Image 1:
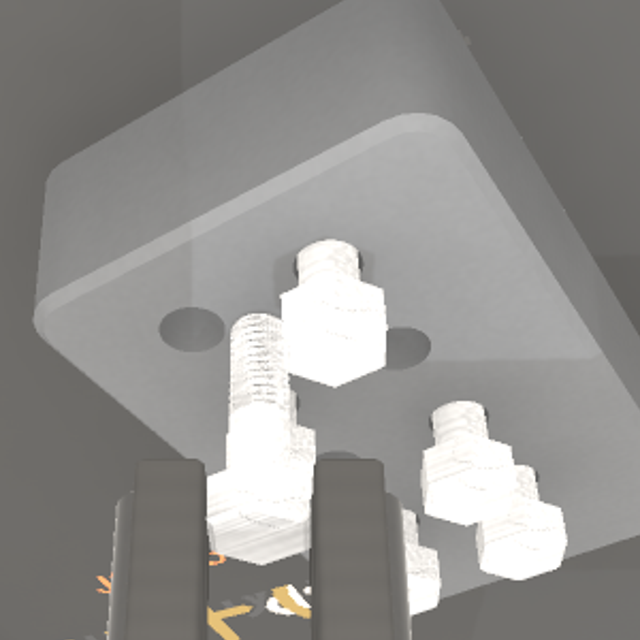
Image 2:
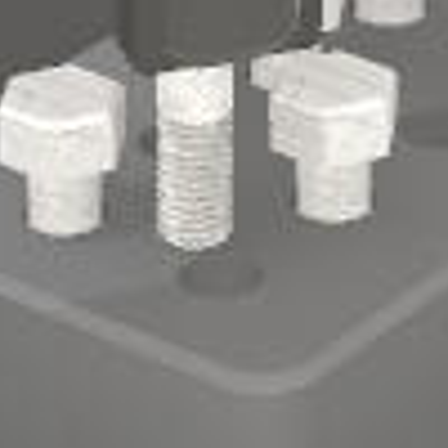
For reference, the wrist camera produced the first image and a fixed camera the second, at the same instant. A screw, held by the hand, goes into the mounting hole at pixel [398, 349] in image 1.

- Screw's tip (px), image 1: (259, 331)
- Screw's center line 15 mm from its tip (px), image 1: (259, 477)
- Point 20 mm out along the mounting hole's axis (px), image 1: (420, 543)
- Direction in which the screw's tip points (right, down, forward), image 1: [0.00, -0.84, 0.54]
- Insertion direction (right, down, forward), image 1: [-0.03, -0.84, 0.55]
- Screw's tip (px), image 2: (194, 230)
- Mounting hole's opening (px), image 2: (178, 141)
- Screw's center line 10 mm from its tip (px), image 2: (195, 101)
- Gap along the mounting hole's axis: 0 mm
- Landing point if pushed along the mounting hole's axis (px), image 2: (194, 233)
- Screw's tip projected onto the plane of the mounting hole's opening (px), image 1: (259, 329)
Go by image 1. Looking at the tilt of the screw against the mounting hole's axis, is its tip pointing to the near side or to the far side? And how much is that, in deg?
1° to the near side
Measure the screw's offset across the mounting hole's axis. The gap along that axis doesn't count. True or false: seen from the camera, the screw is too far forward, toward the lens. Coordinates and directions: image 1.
True
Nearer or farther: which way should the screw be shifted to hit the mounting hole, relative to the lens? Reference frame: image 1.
Farther
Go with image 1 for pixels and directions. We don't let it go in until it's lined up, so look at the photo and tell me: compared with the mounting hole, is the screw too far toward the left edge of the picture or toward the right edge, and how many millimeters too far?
Toward the left edge, 12 mm
